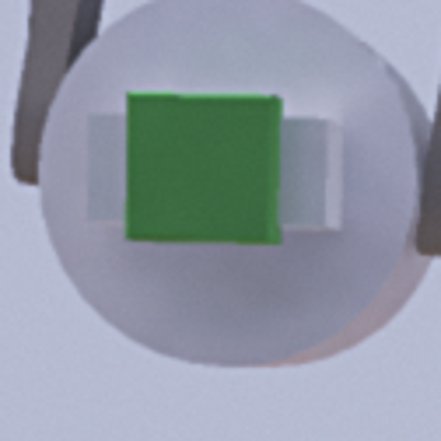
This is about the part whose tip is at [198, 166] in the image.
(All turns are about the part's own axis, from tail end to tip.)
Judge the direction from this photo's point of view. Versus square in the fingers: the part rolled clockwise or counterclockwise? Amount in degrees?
counterclockwise, 9°

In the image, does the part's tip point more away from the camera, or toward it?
toward
